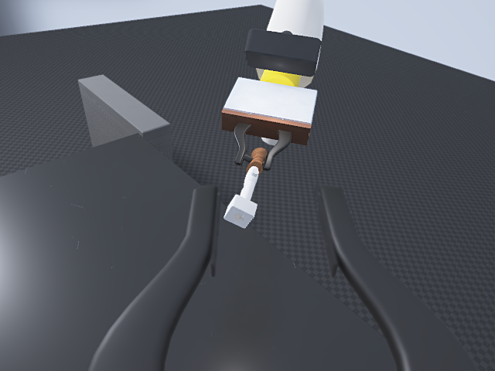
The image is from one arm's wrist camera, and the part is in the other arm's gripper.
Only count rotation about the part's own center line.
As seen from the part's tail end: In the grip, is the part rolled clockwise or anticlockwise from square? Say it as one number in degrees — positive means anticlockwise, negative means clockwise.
+21
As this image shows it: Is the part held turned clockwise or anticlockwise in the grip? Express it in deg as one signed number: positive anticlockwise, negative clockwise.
-21
